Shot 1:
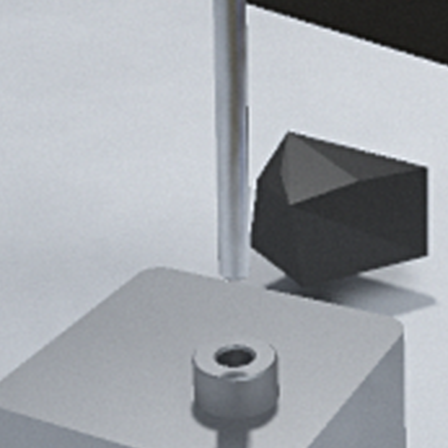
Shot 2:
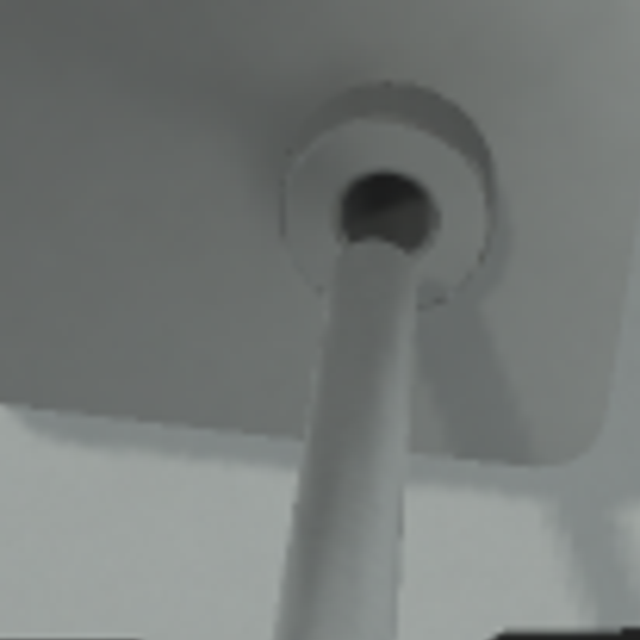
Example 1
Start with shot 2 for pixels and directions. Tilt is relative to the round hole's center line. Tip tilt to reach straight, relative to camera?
3° toward the camera.
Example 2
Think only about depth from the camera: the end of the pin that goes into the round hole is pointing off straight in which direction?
Away from the camera
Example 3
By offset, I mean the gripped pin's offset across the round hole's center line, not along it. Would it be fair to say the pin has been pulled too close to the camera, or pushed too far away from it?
pulled
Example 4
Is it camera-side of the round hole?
Yes.
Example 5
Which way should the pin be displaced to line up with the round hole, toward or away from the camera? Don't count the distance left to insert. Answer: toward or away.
away
